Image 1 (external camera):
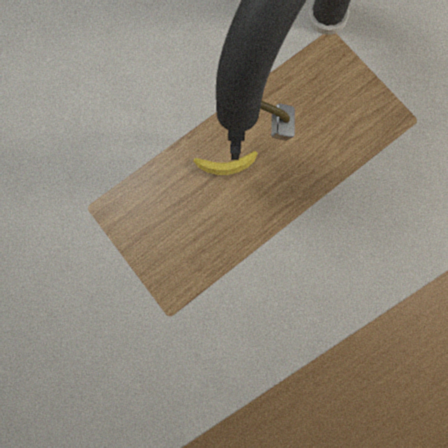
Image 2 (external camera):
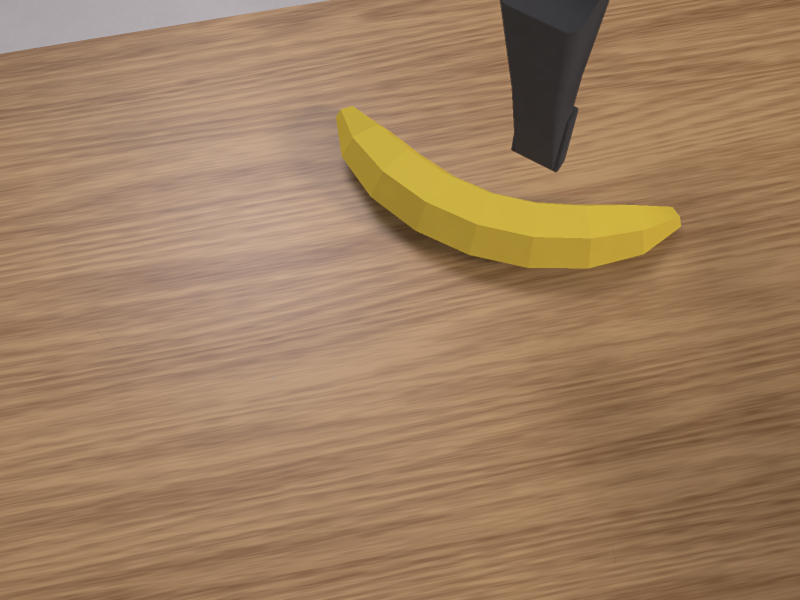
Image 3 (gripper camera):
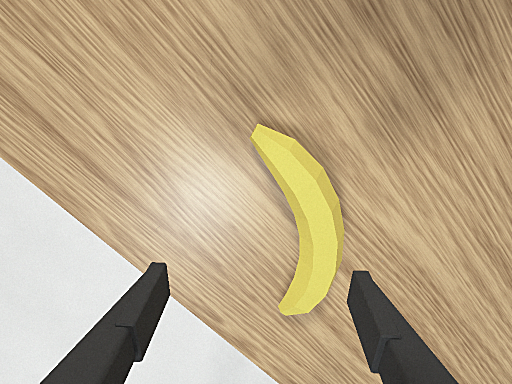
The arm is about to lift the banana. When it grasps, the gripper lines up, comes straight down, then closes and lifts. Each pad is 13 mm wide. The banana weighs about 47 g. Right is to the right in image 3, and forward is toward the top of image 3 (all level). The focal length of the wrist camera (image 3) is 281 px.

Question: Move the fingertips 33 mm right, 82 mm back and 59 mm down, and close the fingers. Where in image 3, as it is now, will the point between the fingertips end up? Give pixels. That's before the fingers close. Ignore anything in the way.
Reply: (308, 318)

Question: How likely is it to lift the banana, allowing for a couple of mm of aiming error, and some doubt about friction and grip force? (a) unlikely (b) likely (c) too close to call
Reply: a

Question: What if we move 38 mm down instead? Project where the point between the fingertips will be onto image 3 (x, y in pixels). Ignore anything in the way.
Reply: (260, 230)
